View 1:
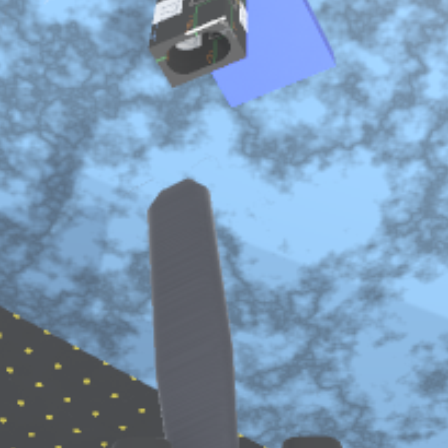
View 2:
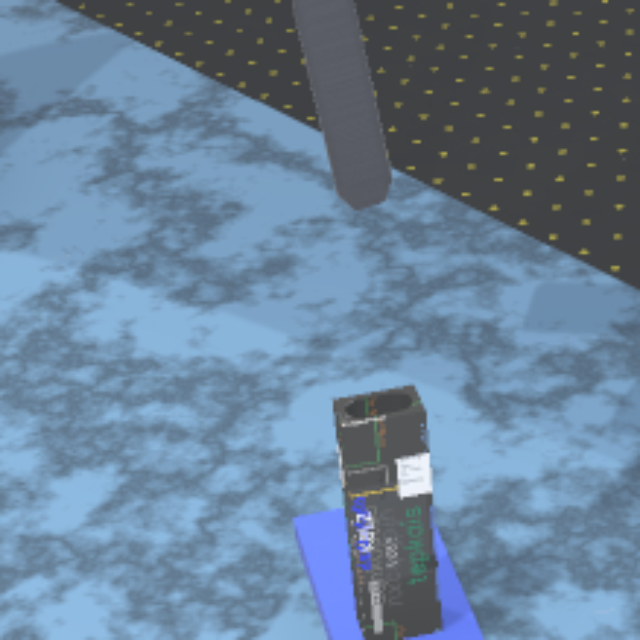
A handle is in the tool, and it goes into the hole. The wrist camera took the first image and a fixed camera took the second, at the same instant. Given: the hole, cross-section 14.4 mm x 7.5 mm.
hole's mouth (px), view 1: (197, 52)
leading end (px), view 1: (177, 190)
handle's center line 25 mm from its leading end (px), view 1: (187, 287)
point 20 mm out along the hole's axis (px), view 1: (193, 104)
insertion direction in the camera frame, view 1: [0.00, -0.53, 0.85]
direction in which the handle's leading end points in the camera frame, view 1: [-0.12, -0.50, 0.86]
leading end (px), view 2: (368, 203)
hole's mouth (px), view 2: (378, 405)
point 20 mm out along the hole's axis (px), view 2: (370, 322)
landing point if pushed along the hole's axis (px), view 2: (387, 403)
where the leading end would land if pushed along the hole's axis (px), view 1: (190, 56)

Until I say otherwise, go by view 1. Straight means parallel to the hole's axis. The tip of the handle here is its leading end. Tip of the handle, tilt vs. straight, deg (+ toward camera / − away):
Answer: -2°

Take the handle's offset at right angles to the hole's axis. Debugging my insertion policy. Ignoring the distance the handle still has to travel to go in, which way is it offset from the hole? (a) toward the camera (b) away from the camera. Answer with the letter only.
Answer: b

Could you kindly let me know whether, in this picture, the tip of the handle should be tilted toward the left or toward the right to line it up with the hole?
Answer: The tip should be tilted toward the right.

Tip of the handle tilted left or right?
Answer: Left

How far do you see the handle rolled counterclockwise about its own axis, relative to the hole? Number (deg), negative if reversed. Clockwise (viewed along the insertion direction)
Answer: 1
